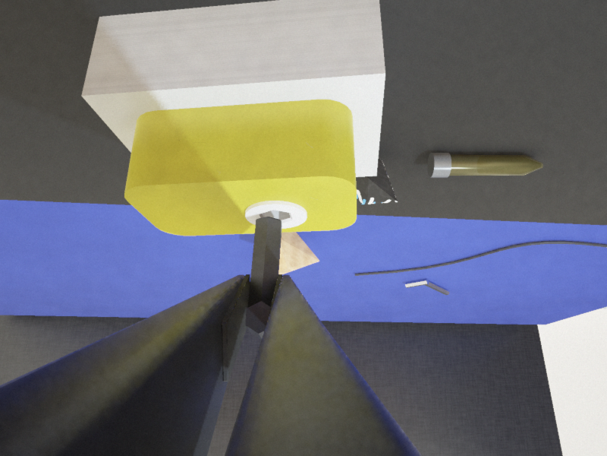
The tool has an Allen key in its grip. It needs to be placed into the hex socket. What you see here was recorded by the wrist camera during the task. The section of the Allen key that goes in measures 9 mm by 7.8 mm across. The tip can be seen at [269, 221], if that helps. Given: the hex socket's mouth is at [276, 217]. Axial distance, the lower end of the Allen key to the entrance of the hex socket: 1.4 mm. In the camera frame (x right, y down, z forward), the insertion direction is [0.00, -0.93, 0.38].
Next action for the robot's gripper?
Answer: Tilt the Allen key's rear end 3° to the right, pivoting on its tip. Turn it 6° anticlockwise, as seen from its rear end. Shift the Allen key 2.1 mm to the right. Then guide it straight in.
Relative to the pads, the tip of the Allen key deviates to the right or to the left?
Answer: Right
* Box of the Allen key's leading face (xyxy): [258, 216, 280, 225]
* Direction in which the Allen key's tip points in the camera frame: [0.05, -0.93, 0.37]
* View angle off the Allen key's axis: 68°
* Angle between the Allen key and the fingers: 60°
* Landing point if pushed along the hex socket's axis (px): [269, 217]
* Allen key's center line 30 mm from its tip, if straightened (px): [266, 318]
